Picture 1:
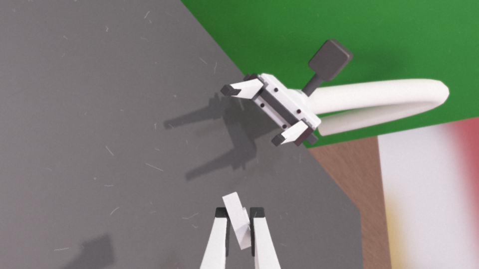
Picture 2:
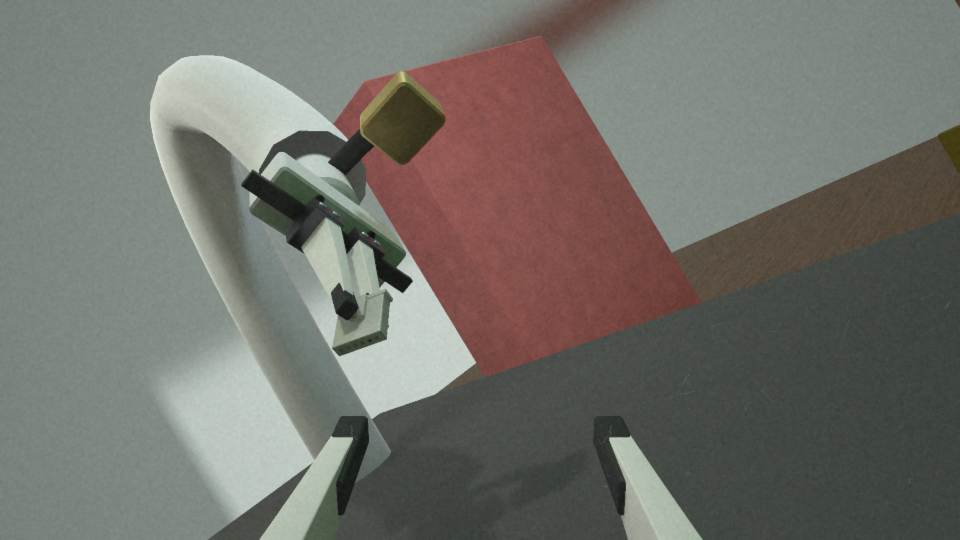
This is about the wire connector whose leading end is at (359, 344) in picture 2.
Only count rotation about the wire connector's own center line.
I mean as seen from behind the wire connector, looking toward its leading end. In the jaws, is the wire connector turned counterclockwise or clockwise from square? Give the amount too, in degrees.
counterclockwise, 20°

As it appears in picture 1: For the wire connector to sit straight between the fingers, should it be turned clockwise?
yes

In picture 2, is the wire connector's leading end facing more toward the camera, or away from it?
toward

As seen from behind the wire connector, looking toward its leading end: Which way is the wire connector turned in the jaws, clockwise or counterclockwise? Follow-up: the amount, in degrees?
counterclockwise, 20°

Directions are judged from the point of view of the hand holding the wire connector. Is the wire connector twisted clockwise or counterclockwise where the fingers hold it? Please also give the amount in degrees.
counterclockwise, 20°
